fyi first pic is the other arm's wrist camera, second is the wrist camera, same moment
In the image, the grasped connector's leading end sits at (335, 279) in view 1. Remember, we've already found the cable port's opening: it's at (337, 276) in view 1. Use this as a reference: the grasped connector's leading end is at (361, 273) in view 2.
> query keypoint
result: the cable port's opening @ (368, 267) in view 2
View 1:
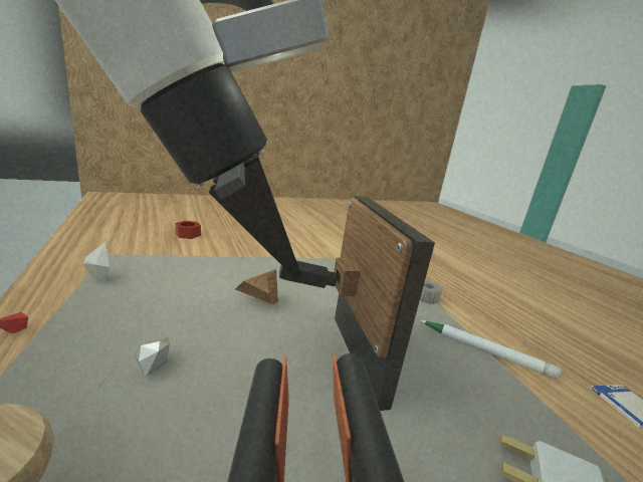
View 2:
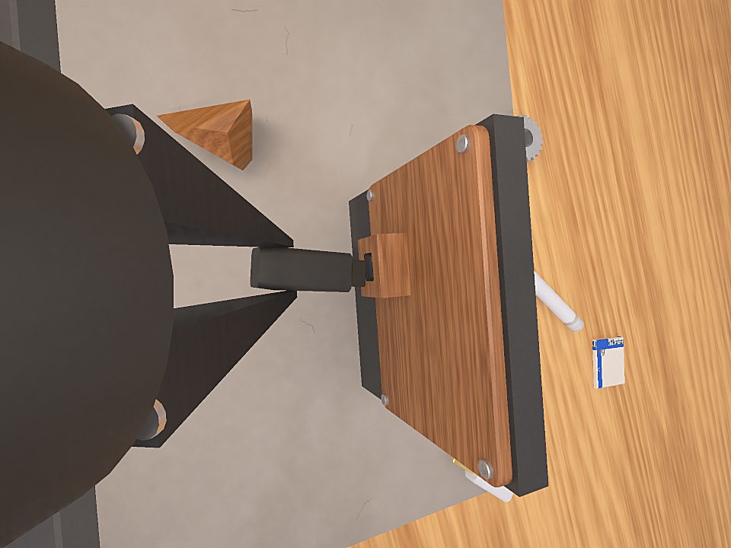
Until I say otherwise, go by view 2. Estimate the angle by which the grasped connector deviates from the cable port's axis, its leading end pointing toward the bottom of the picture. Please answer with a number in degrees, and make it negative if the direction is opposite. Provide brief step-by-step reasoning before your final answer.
Leading end at (361, 273)
30 mm back along its center line: (293, 269)
If it were straight, that would be at (290, 278)
The difference has a component of 8.9 px toward the top of the picture
At about 2.59 px/mm, that's 8.9 / 2.59 = 3.4 mm
Its rear end leans asin(3.4 / 30) = 7° that way, so its leading end points toward the bottom of the picture
=> 7
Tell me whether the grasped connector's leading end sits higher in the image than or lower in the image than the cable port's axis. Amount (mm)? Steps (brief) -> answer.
Leading end at (361, 273), cable port at (368, 267)
Gap along the axis ≈ 2.8 mm
Pushed straight in, it lands at (367, 273)
Its miss has a component of 6.1 px toward the bottom of the picture
Scale that way ≈ 2.37 px/mm
Offset = 6.1 / 2.37 = 2.6 mm
=> 2.6 mm lower
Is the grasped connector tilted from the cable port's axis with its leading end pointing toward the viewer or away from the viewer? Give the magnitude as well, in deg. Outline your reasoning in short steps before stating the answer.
If it were straight, the grasped connector would be seen about 69° from end-on
It's seen about 60° from end-on
Its rear end leans 69 - 60 = 9° toward the viewer, so its leading end points away from the viewer
=> 9° away
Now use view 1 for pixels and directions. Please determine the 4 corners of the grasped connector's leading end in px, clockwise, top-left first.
(335, 272), (337, 278), (334, 287), (332, 280)
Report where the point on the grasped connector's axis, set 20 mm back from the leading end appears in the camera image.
(311, 274)
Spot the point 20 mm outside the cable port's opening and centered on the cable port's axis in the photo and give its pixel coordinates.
(314, 276)
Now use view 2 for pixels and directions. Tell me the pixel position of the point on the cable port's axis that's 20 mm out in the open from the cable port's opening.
(322, 270)
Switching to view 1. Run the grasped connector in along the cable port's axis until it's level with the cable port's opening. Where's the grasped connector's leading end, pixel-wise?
(338, 279)
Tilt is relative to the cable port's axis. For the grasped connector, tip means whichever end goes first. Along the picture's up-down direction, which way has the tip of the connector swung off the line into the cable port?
Downward
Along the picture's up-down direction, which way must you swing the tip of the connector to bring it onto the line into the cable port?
Upward
